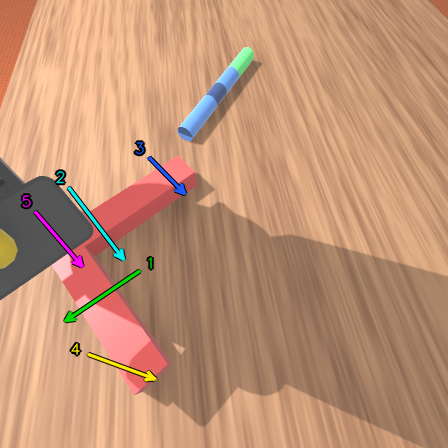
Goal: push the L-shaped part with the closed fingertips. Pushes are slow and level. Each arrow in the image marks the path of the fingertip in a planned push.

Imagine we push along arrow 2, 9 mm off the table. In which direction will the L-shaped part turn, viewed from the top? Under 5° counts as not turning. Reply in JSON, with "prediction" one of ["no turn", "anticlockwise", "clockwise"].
{"prediction": "no turn"}
